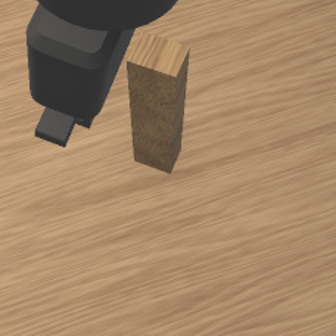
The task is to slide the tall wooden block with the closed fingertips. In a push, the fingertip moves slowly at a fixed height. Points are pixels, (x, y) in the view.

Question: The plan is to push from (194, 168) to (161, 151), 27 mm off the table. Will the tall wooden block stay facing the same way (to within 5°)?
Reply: No.
